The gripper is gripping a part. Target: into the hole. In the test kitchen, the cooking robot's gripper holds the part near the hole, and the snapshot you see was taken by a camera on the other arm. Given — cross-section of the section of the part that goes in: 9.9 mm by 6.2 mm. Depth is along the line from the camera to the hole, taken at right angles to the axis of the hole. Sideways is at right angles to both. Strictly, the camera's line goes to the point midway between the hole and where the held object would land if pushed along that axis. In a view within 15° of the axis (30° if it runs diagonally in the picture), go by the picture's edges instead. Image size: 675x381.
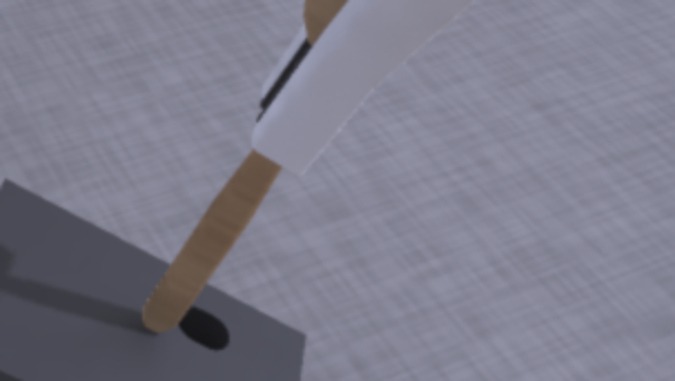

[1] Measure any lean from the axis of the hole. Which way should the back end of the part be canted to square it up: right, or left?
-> It should be canted right.
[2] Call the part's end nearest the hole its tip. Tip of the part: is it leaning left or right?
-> Right.
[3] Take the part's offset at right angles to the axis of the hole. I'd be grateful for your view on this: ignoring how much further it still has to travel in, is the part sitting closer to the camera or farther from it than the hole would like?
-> closer
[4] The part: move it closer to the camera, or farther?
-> Farther
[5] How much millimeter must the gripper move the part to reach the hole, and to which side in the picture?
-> 10.9 mm to the right
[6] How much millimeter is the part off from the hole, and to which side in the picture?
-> 10.9 mm to the left
